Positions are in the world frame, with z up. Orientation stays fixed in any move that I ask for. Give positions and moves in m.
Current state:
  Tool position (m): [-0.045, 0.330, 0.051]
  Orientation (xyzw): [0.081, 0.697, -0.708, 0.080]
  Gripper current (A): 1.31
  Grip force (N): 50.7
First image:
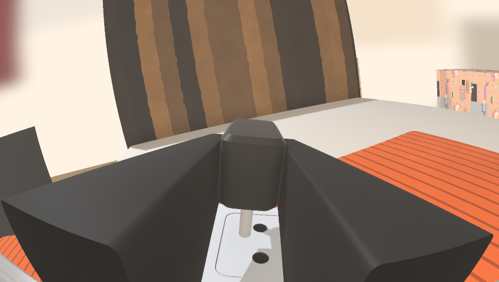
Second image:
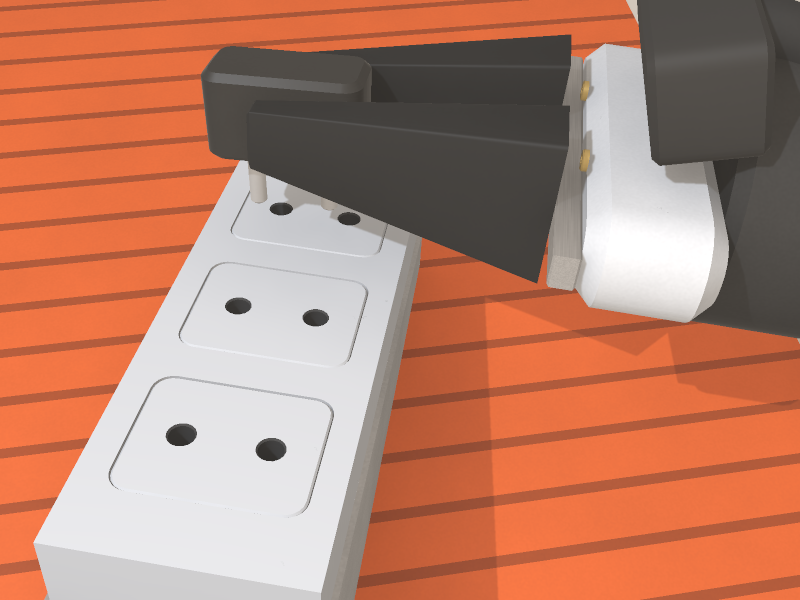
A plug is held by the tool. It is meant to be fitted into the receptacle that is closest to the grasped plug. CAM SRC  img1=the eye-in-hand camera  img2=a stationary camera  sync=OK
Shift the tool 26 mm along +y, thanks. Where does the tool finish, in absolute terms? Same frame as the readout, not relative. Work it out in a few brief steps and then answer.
Now at [-0.045, 0.330, 0.051]
Move by [0.000, 0.026, 0.000]
x: -0.045 + 0.000 = -0.045
y: 0.330 + 0.026 = 0.356
z: 0.051 + 0.000 = 0.051
=> [-0.045, 0.356, 0.051]
